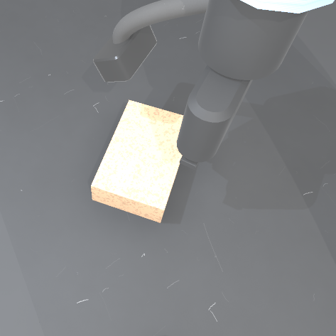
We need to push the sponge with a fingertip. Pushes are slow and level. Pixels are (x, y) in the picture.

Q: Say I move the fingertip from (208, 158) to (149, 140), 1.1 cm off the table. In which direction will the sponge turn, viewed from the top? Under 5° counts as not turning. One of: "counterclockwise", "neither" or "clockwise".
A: counterclockwise
